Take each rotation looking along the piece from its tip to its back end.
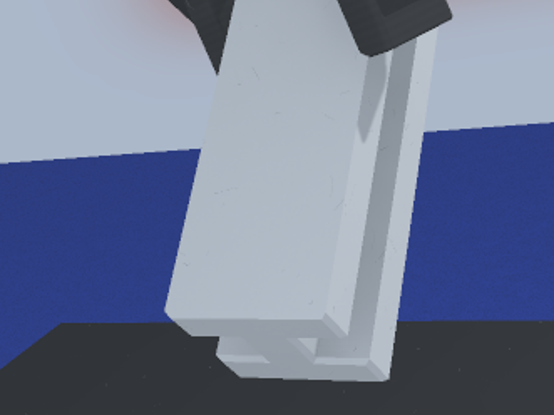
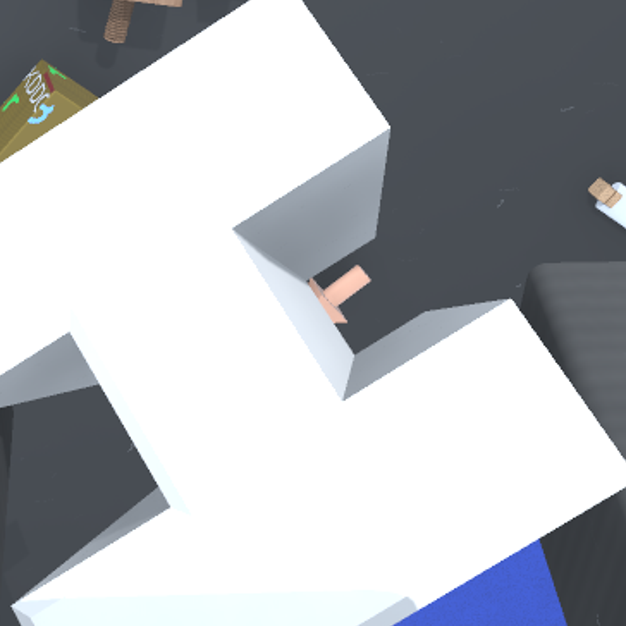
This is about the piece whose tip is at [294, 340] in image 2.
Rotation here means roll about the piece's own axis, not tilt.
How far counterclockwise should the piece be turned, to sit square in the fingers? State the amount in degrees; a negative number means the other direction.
30
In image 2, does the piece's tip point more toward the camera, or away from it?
away
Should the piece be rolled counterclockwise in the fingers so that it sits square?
yes
